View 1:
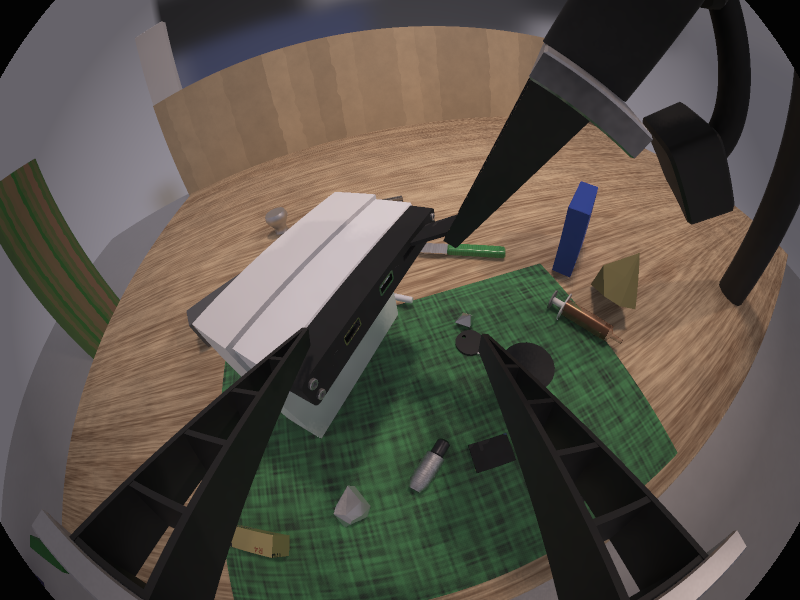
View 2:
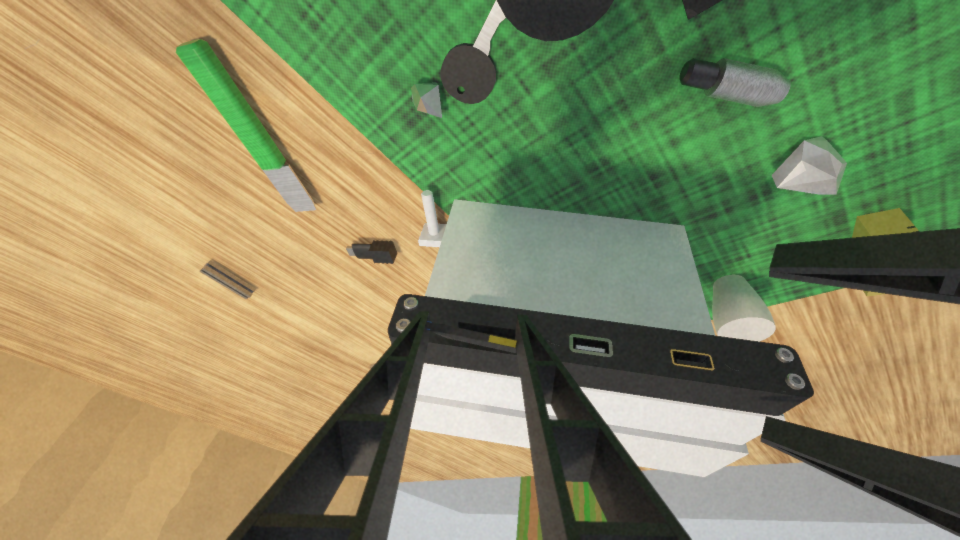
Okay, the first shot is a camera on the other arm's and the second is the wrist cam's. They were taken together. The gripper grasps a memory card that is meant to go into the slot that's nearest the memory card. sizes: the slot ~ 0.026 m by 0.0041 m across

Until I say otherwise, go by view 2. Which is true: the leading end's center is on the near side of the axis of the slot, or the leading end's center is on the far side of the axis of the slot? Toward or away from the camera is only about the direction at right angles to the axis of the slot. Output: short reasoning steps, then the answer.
View 2: leading end at x=481, y=342, slot at x=493, y=331
View 1: leading end at x=418, y=234, slot at x=412, y=246
Let g be the gap along the axis, d the offset away from view 2's camera, and s the offset to the right in view 2
s ≈ -3.9 mm
In view 2 it looks -4.0 mm out along the axis: 0.52 g + 0.85 d + 0.02 s = -4.0
In view 1 it looks 2.2 mm out along the axis: 0.93 g + 0.26 d - 0.28 s = 2.2
Solving: g = 3.0 mm, d = -6.4 mm
Answer: near side
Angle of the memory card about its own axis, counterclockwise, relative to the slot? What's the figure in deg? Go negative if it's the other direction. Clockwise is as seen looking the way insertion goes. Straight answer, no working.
-5
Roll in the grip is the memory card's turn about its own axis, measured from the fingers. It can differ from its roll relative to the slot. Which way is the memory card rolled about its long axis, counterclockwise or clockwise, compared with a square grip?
clockwise
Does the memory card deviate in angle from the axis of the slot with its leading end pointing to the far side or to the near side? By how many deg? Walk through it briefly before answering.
Leading end at x=481, y=342
30 mm back along its center line: x=471, y=335
If it were straight, that would be at x=484, y=287
The difference has a component of 41.4 px to the near side
At about 3.09 px/mm, that's 41.4 / 3.09 = 13.4 mm
Its rear end leans asin(13.4 / 30) = 27° that way, so its leading end points to the far side
Answer: 27° to the far side
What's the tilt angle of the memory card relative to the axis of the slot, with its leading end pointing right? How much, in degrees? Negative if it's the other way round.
5
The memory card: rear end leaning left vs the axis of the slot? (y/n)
yes
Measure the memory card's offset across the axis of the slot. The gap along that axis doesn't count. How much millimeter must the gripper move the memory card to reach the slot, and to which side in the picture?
3.9 mm to the right
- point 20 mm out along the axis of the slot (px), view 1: x=444, y=252
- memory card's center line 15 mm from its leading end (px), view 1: x=440, y=228
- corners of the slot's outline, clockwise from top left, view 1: x=420, y=232, x=421, y=237, x=403, y=262, x=403, y=256
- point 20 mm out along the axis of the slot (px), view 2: x=496, y=297
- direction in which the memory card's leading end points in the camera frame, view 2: [0.10, 0.25, 0.96]
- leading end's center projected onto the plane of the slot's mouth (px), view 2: x=481, y=347
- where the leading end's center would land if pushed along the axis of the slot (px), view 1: x=414, y=234
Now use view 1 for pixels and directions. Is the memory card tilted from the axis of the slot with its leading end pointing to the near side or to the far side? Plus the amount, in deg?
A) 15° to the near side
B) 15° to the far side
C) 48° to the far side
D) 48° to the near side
B
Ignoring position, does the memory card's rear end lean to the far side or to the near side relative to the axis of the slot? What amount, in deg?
15° to the near side
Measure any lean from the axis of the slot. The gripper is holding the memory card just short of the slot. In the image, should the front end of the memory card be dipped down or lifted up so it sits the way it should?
up
